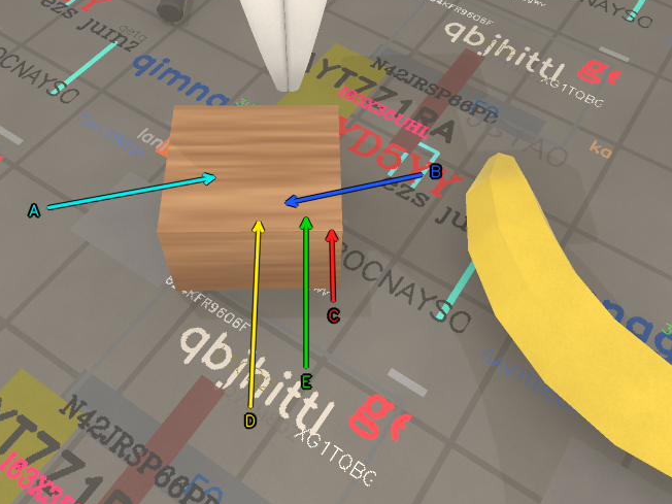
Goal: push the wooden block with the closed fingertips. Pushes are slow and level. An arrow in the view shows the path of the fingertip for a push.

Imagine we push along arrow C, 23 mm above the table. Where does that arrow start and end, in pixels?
From (333, 300) to (331, 231)

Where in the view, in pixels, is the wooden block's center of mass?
(257, 197)

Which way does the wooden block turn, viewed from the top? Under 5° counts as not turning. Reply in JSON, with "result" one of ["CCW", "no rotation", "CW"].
{"result": "CCW"}
